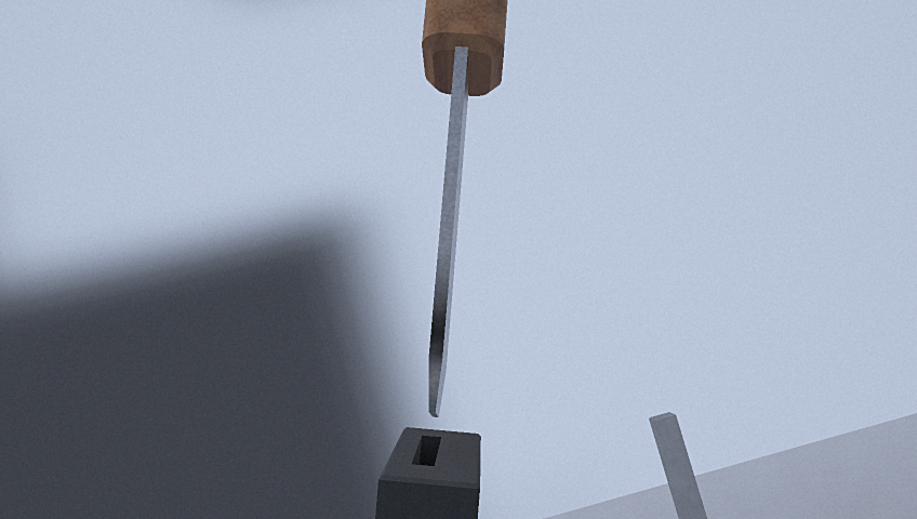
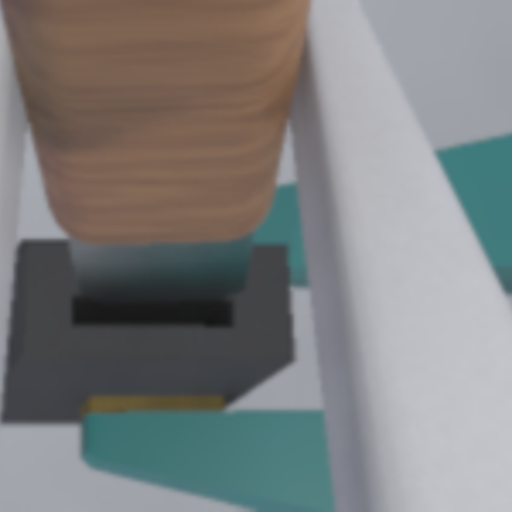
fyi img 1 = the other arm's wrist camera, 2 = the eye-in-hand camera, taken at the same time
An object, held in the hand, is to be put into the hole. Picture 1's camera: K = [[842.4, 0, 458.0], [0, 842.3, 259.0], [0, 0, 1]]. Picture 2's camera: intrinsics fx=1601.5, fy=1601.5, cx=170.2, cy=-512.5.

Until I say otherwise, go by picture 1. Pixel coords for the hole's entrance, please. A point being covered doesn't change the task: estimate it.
(427,449)

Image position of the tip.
(433,414)

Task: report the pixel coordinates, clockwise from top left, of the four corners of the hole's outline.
(421,435), (441,437), (434,466), (411,464)

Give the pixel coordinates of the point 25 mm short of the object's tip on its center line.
(446,261)

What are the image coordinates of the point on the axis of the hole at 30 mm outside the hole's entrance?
(443,260)

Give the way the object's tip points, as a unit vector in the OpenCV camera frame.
[-0.08, 0.97, -0.23]

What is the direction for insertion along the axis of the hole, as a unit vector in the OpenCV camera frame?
[-0.08, 1.00, -0.01]

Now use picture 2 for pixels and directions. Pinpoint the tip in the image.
(162,297)

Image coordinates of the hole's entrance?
(153,311)

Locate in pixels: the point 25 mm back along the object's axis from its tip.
(161,250)

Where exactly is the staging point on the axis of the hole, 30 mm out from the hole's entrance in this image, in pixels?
(211,254)

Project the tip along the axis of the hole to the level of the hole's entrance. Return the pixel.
(153,306)

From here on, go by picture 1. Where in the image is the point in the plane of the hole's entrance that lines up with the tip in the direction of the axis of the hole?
(430,449)

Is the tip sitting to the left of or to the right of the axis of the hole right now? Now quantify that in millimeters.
0.5 mm right

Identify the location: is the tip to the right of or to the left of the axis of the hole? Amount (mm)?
0.5 mm right

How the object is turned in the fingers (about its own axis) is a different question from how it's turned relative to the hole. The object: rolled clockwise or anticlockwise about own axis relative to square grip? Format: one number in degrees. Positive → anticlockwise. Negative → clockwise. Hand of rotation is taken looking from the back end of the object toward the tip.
1

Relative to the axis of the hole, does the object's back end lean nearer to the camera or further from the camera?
Further

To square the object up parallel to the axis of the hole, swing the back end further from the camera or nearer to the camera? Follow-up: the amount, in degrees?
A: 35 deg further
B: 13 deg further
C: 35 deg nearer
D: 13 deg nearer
D
